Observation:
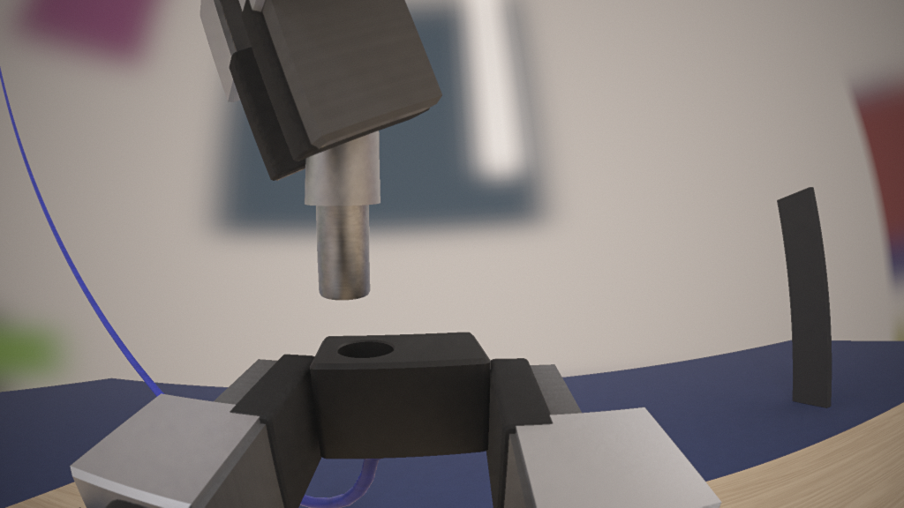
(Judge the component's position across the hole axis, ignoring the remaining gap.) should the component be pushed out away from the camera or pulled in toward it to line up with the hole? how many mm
pushed out away from the camera, 1.5 mm

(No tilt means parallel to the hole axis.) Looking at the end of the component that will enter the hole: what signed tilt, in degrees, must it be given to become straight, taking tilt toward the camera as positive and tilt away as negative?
5°

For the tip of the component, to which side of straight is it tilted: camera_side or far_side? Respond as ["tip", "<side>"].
["tip", "far_side"]

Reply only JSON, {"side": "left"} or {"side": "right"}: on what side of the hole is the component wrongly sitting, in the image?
{"side": "left"}

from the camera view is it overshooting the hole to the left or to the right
to the left

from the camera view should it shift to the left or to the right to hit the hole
to the right
